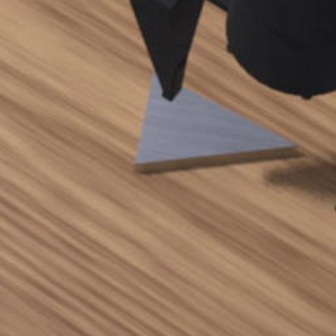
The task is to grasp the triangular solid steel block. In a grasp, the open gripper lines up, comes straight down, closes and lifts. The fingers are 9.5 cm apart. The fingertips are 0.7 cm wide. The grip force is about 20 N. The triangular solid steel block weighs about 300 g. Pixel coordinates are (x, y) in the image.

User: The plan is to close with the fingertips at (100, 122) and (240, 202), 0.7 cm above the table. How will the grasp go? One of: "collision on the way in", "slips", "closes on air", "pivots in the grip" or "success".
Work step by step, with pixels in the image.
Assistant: Way in: clear.
The fingers overlap it by 0.6 cm from their tips.
They meet a corner or a slope.
That's too steep for friction to hold.
Answer: slips
